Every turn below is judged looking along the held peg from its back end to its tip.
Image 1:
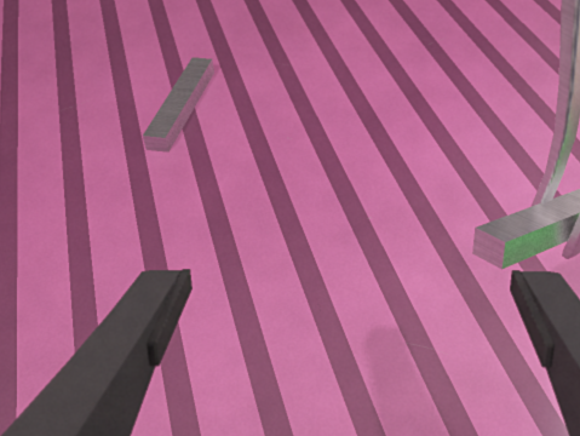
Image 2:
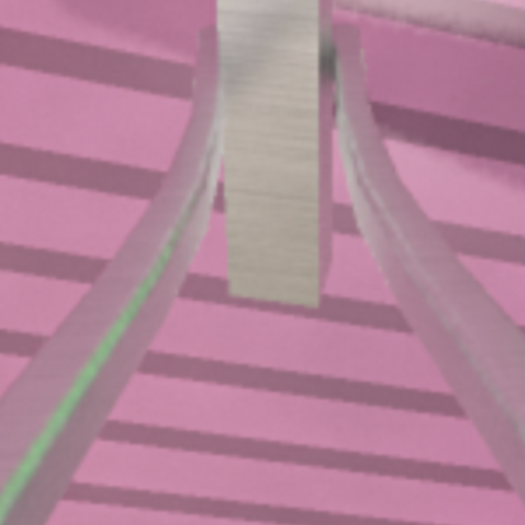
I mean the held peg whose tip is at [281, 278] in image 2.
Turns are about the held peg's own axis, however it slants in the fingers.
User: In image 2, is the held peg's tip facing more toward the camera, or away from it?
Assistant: Away

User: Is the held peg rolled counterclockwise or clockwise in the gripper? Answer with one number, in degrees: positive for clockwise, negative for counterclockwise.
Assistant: 14
